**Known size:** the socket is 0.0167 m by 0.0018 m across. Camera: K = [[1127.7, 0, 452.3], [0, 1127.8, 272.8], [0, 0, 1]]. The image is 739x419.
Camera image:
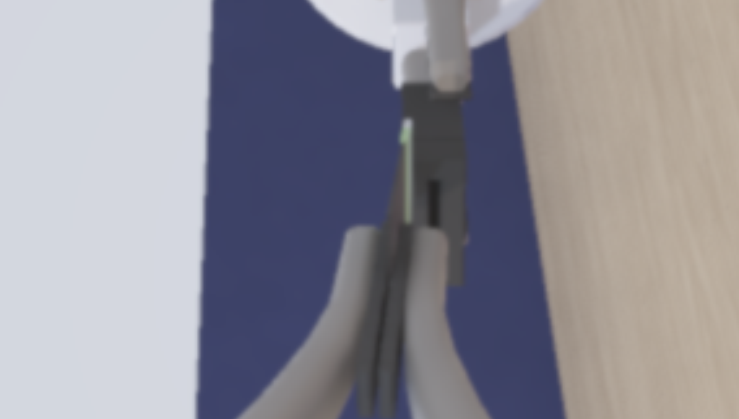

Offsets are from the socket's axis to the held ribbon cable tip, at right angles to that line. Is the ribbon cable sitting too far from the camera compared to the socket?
No

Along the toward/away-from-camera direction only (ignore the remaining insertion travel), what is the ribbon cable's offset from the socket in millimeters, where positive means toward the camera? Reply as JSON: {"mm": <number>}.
{"mm": 11.2}

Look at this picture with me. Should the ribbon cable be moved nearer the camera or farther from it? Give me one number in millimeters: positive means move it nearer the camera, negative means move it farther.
-11.2 mm

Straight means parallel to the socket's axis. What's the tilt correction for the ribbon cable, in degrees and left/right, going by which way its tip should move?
4° left

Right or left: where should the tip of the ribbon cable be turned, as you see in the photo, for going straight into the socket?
left

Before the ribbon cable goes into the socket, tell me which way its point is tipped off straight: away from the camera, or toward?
Away

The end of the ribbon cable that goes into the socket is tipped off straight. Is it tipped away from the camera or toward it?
away

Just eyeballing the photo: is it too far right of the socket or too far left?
It's too far left.

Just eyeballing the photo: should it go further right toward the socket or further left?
It should go further right.
